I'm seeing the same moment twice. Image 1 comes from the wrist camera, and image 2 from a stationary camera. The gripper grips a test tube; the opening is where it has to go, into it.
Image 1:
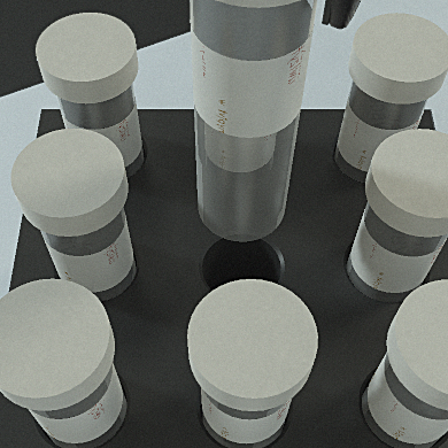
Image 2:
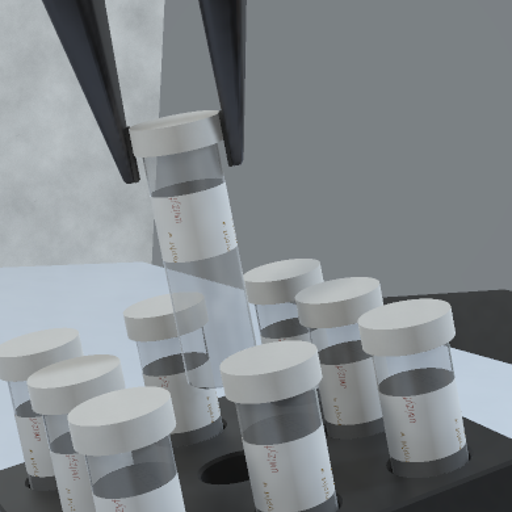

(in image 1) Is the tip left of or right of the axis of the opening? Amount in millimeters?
left, 1.2 mm
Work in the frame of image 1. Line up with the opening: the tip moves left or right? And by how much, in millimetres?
right, 1.2 mm
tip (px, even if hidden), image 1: (241, 207)
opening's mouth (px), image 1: (241, 265)
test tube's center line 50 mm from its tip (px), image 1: (248, 76)
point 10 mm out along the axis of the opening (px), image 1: (242, 249)
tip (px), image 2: (224, 376)
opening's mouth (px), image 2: (238, 466)
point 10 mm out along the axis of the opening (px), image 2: (232, 438)
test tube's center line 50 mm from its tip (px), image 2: (196, 233)
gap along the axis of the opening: 32.2 mm
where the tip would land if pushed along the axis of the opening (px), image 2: (242, 465)
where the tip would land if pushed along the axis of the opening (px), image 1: (238, 263)
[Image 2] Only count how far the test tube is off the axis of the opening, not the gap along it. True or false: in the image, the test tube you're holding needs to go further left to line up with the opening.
True
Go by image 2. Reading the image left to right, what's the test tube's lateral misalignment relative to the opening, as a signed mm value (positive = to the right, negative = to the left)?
+1.3 mm
